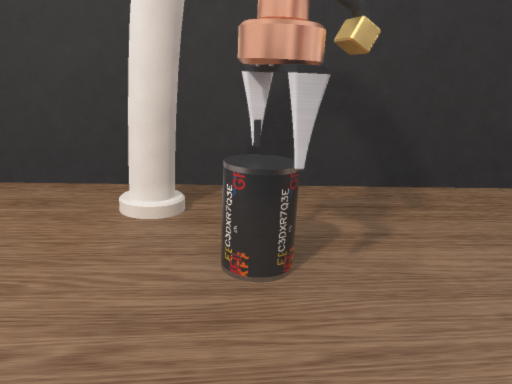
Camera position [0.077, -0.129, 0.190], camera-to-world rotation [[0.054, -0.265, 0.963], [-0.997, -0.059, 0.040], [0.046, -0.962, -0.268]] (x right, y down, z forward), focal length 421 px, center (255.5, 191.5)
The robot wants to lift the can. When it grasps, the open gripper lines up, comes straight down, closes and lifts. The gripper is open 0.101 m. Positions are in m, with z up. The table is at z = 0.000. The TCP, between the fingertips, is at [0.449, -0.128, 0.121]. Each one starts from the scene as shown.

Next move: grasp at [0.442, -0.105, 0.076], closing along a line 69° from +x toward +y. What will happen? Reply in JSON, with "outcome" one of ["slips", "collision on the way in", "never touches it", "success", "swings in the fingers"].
{"outcome": "slips"}

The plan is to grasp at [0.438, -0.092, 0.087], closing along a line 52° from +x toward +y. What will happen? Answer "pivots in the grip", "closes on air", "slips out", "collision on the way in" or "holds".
closes on air

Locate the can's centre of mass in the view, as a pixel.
[259, 215]

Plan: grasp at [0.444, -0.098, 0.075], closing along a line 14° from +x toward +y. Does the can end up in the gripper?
No

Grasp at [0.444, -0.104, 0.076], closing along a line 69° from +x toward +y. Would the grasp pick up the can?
No.

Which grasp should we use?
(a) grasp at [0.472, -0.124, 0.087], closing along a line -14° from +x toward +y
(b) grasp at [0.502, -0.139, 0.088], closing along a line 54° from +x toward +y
(a)

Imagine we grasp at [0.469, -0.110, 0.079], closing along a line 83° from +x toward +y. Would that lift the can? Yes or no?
Yes

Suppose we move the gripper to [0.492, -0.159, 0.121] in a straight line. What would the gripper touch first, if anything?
Nothing

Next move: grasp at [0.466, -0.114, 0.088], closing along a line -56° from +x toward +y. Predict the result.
It's held firmly, and lifts cleanly.

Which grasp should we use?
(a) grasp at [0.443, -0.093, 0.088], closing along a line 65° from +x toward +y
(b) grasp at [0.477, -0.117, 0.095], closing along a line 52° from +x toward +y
(b)

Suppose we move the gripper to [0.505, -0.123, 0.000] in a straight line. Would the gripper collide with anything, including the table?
Yes.

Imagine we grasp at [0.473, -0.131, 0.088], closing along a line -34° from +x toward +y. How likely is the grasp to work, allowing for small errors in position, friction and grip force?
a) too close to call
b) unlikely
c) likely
a
